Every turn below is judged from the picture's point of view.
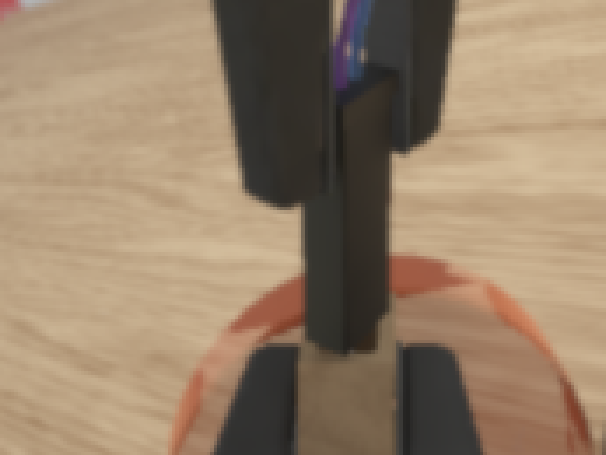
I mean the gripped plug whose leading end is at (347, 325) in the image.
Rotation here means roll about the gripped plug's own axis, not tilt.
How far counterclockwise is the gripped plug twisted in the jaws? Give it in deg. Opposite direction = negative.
9
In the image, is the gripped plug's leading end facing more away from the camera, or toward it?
away
